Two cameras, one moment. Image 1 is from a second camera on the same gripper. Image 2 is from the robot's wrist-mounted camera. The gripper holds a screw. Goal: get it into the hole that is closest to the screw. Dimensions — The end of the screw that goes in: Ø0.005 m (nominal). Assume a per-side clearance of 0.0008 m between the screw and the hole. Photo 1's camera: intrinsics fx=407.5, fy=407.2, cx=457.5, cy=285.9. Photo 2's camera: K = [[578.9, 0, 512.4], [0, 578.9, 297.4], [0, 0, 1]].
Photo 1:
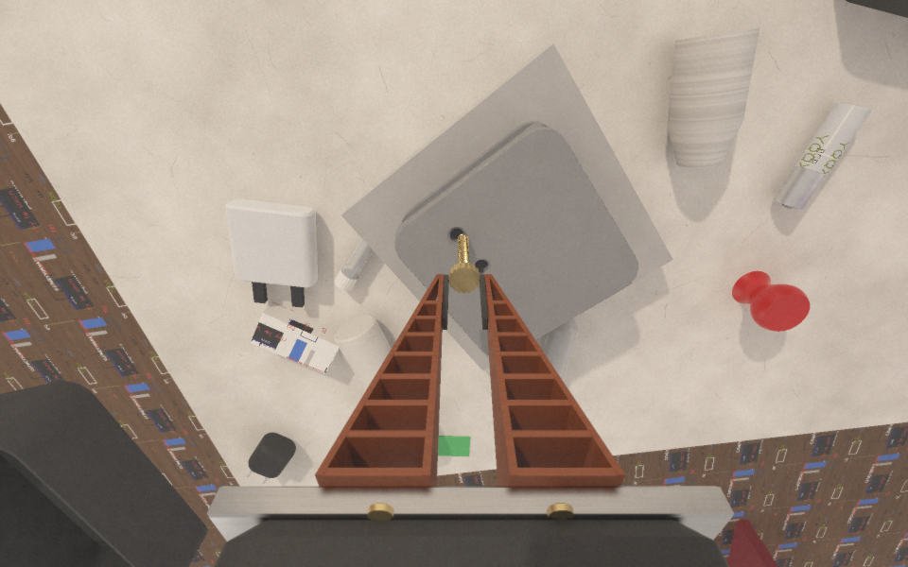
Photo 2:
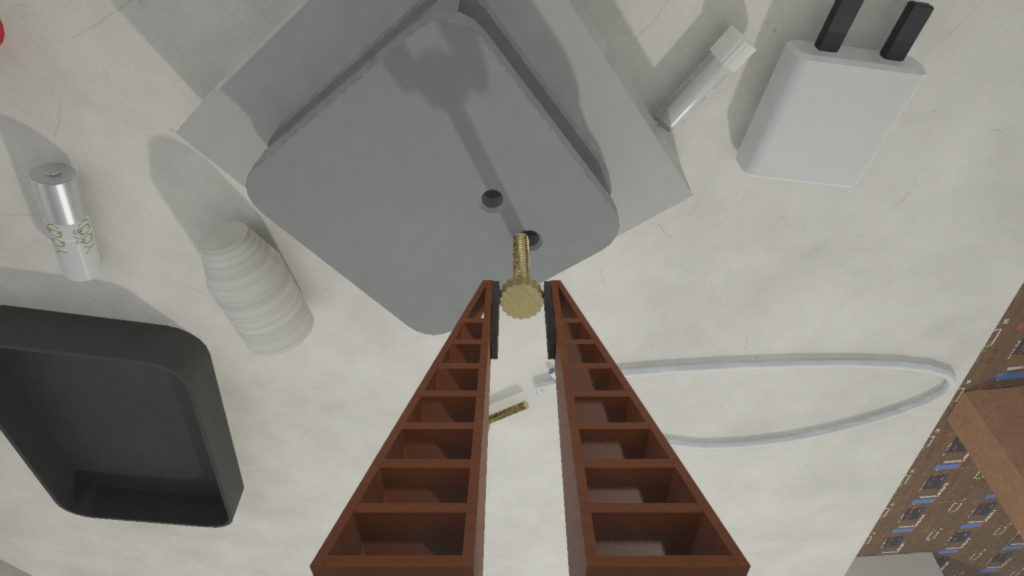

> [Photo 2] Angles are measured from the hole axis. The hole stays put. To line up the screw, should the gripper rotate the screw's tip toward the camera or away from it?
Rotate the tip 8° toward the camera.
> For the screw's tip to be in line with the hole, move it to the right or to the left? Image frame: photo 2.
right
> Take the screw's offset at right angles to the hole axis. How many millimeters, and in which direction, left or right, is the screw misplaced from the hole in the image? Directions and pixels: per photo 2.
2.6 mm, left
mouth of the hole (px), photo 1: (457, 236)
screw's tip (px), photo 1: (463, 238)
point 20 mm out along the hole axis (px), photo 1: (456, 253)
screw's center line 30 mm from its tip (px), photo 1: (464, 276)
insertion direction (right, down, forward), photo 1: [0.00, -0.46, 0.89]
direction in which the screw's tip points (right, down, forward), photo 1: [0.00, -0.58, 0.82]
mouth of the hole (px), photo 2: (529, 240)
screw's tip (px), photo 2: (520, 239)
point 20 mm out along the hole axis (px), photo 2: (530, 283)
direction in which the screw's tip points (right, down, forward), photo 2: [0.00, -0.59, 0.80]
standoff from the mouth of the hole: 0.5 mm
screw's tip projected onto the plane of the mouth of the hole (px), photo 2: (520, 238)
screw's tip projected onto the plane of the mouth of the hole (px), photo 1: (463, 238)
